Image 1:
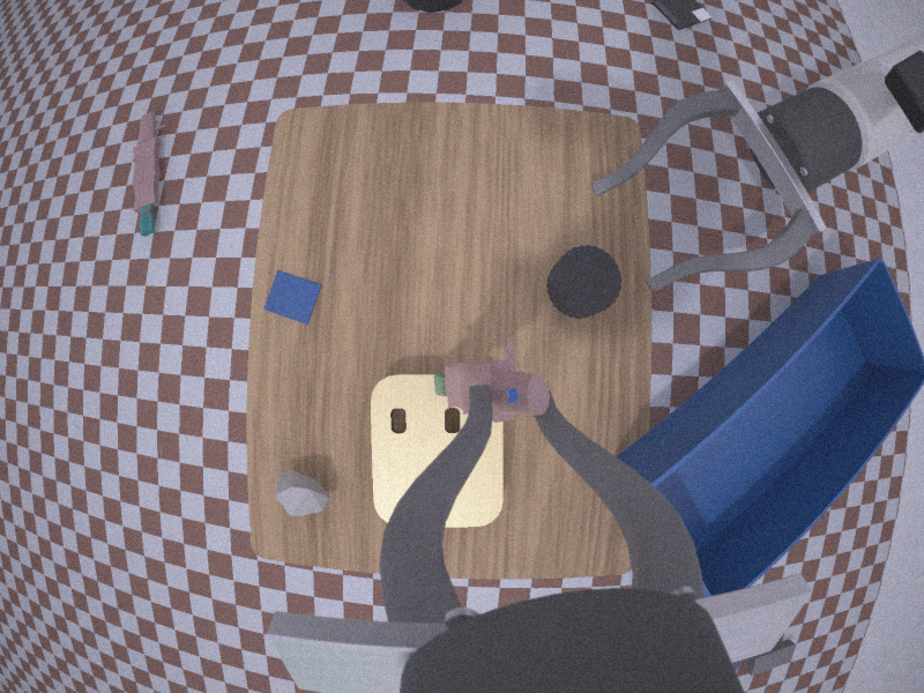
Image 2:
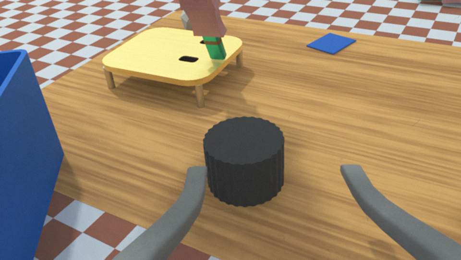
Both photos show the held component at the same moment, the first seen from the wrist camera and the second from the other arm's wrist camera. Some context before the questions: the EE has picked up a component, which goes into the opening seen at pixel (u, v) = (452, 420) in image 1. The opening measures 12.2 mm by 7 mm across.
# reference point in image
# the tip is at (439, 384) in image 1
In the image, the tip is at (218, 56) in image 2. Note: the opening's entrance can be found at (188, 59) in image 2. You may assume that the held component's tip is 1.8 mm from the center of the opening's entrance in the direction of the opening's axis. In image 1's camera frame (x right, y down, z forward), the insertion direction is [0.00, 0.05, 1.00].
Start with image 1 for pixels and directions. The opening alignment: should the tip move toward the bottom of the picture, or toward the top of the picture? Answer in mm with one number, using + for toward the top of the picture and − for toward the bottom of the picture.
-19
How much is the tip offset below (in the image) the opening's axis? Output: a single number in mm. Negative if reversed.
-19
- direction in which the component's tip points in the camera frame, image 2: [0.23, 0.57, 0.79]
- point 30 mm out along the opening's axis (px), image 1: (450, 427)
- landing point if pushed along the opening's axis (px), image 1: (439, 384)
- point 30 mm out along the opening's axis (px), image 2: (182, 13)
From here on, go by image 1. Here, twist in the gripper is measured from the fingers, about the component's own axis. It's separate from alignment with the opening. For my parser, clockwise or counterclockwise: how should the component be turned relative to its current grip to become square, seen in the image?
clockwise
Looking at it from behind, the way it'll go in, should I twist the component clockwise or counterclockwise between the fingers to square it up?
clockwise
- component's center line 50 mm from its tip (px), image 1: (477, 388)
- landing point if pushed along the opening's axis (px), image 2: (218, 59)
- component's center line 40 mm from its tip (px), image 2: (200, 6)
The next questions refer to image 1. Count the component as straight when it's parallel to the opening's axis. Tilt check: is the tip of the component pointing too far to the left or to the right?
left
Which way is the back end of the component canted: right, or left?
It's canted right.
